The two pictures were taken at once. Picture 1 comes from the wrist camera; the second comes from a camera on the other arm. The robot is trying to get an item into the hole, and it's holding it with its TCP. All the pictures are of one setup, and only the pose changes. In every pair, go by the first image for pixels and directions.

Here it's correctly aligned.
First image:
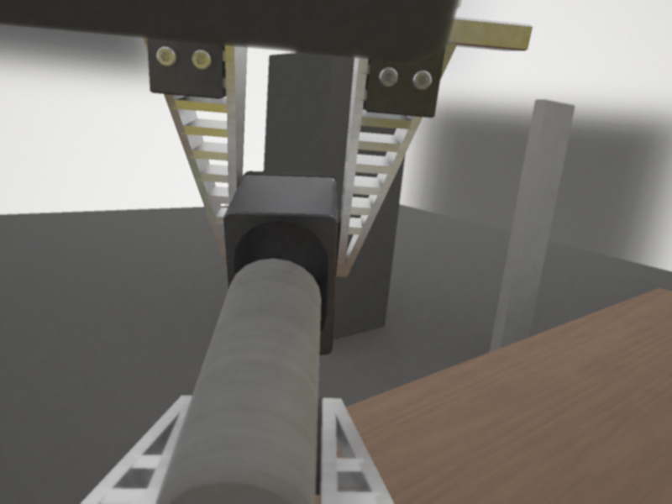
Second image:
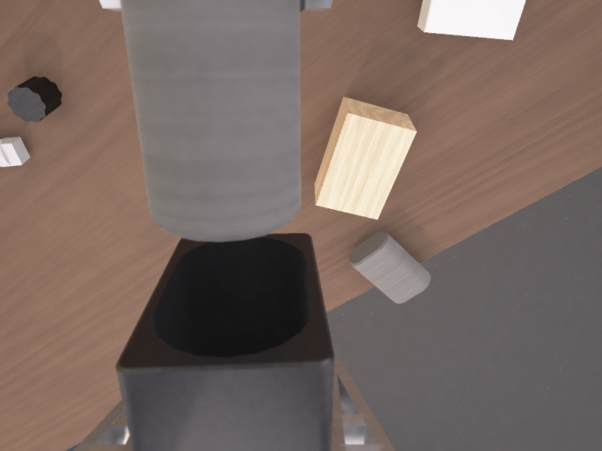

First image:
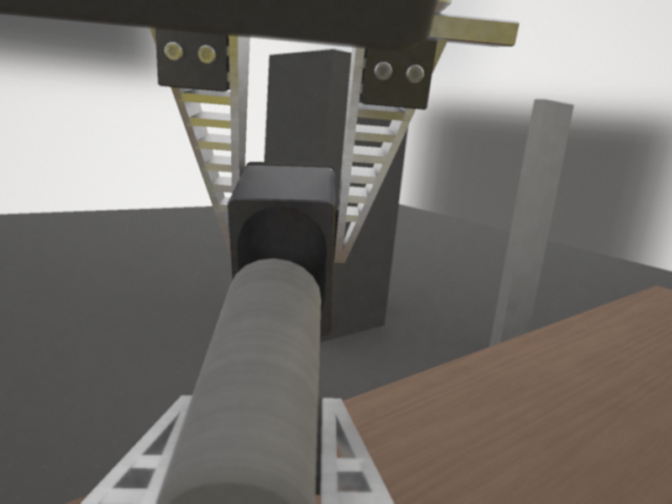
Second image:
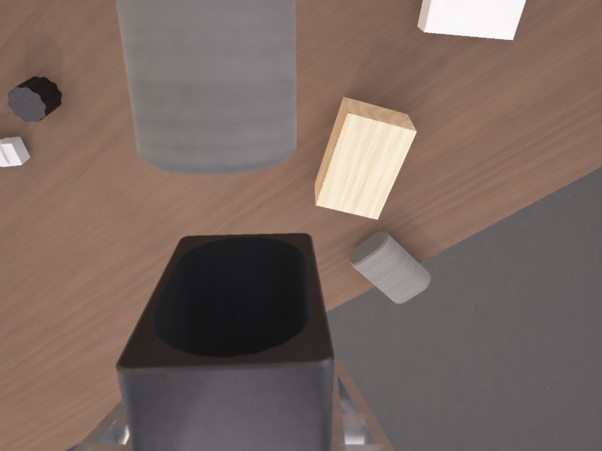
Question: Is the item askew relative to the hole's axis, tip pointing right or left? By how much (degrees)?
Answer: 0°
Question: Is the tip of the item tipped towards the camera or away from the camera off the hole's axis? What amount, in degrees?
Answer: 0°
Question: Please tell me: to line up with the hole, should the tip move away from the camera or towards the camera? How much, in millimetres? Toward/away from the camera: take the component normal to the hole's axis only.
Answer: Towards, 0.2 mm
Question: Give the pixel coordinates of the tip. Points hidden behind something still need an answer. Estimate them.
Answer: [276, 323]

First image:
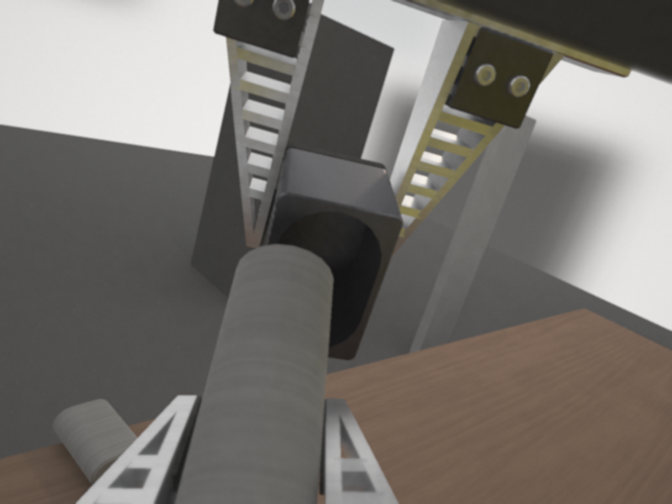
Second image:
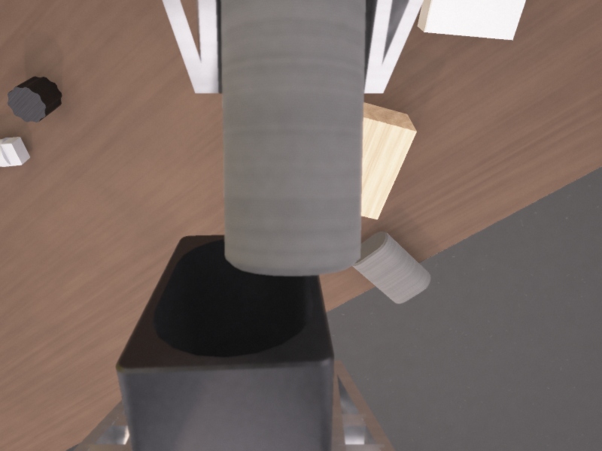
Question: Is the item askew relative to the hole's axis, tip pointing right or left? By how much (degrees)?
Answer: Right, 4°
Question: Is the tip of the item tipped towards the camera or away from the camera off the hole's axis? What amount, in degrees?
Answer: Towards, 14°
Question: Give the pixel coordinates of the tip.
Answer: [279, 296]

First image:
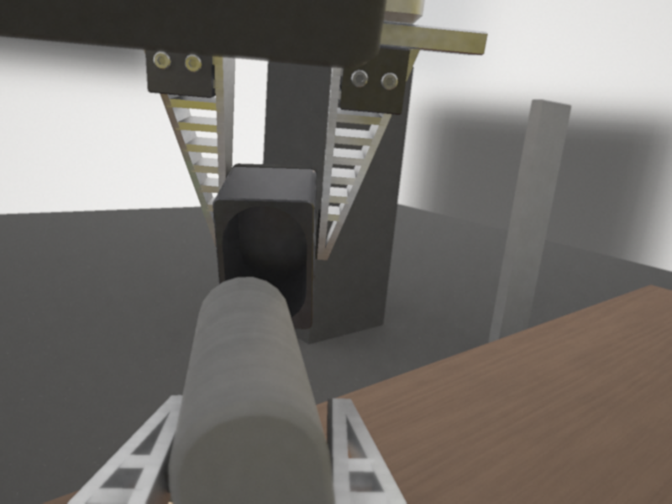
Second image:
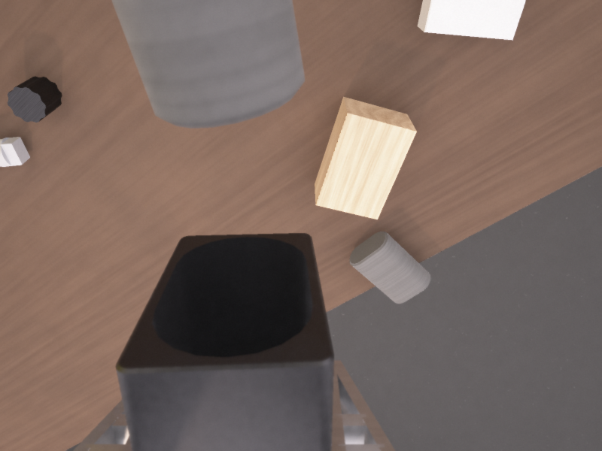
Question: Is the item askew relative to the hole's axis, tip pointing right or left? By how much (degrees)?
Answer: Left, 7°
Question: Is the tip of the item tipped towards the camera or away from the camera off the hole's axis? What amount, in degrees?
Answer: Away, 15°
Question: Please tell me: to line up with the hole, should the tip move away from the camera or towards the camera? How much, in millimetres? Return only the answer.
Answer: Towards, 3.1 mm
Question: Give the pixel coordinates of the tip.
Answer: [249, 347]

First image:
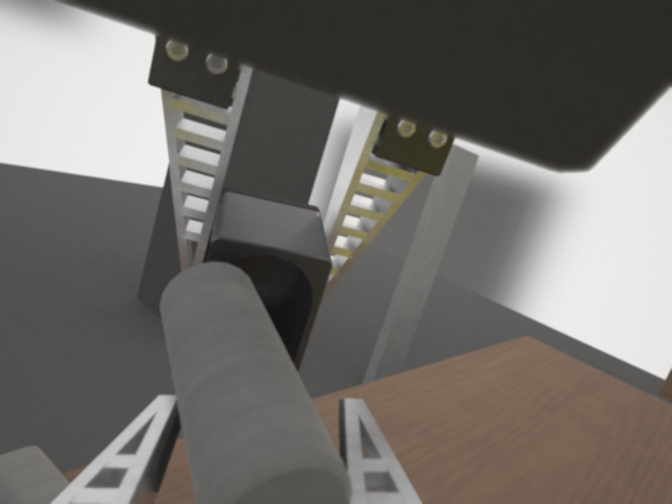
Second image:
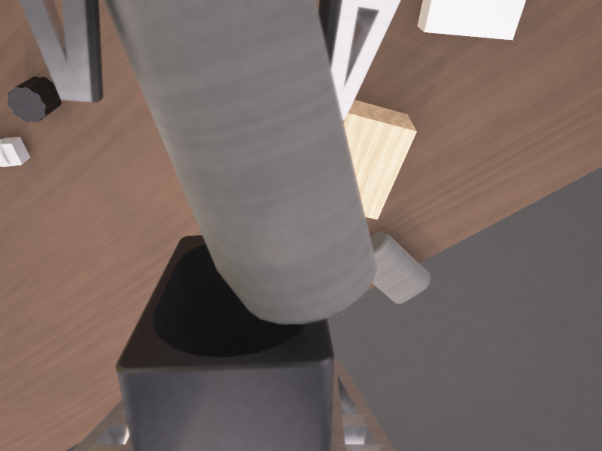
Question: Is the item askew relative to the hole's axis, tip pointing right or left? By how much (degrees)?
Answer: Left, 16°
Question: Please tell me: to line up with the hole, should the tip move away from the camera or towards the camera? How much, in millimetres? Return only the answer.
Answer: Away, 1.3 mm
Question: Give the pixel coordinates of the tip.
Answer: [217, 327]
